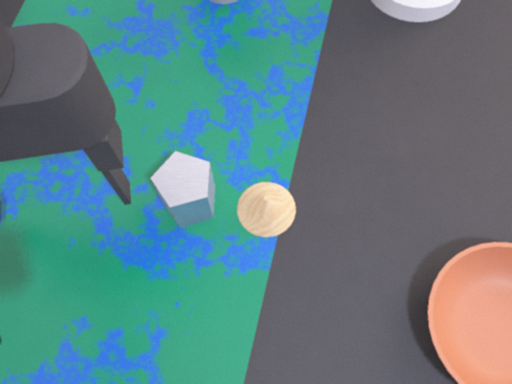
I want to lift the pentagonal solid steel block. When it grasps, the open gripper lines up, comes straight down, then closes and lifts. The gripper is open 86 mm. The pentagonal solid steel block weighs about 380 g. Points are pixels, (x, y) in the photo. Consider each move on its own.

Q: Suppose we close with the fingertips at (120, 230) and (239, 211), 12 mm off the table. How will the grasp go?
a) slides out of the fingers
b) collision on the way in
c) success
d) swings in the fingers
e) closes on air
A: c

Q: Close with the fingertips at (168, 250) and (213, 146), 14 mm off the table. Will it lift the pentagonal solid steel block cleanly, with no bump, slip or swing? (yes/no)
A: yes

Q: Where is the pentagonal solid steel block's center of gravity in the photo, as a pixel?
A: (187, 191)
